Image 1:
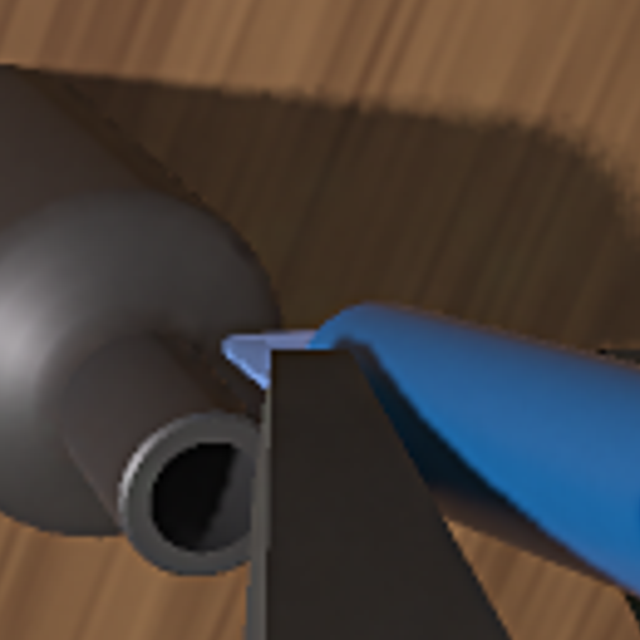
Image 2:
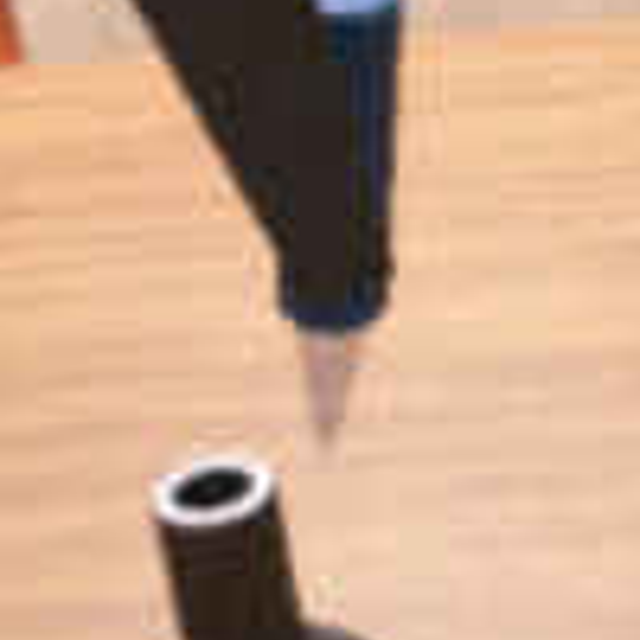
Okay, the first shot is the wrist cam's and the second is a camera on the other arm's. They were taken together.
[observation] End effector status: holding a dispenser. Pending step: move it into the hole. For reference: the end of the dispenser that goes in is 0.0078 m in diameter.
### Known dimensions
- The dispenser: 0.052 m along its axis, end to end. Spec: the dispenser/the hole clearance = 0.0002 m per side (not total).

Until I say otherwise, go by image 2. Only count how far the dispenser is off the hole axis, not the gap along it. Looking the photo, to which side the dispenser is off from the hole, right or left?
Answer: Right
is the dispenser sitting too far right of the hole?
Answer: yes
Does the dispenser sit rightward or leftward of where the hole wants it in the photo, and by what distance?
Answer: Rightward, 11 mm
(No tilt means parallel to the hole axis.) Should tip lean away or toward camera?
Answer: toward
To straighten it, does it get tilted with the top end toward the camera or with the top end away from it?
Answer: Top away
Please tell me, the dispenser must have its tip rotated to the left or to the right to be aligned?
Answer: To the right.
